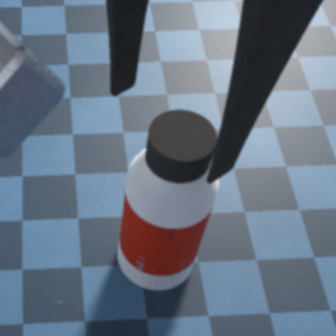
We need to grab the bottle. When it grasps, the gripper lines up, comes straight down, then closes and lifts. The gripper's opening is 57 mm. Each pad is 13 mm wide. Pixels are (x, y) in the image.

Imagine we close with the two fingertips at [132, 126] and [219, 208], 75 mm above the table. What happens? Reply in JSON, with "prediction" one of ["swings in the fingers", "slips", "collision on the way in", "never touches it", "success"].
{"prediction": "success"}
